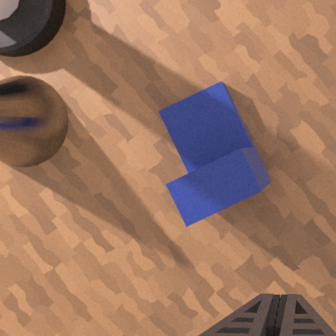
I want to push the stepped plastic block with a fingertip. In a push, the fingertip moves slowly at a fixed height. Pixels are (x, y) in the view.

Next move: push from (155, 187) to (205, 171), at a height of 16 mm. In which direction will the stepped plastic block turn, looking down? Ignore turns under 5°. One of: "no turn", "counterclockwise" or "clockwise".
no turn

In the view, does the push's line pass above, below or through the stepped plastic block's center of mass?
Through it

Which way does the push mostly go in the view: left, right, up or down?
right
